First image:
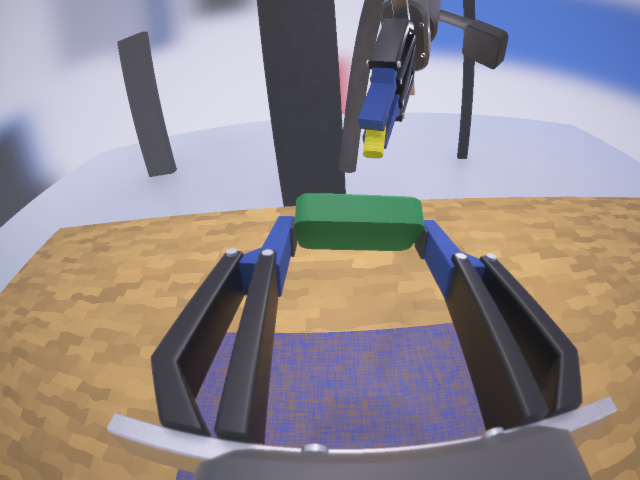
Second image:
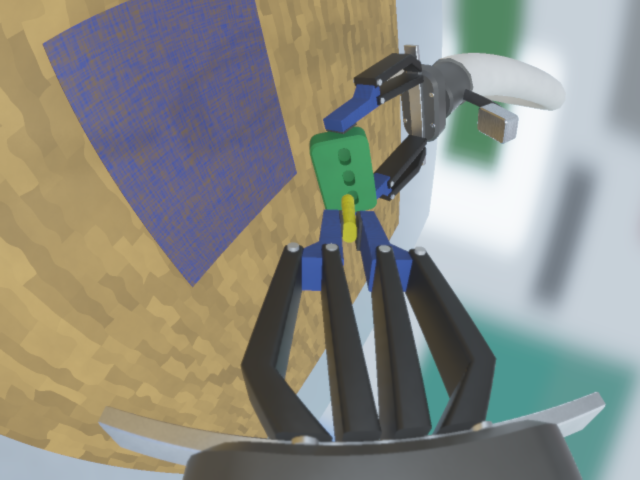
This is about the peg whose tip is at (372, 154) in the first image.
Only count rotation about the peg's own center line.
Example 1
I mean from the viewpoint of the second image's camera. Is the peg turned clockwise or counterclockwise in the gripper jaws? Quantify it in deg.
Counterclockwise, 5.3°

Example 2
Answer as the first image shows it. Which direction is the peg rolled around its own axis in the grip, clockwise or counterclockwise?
Clockwise
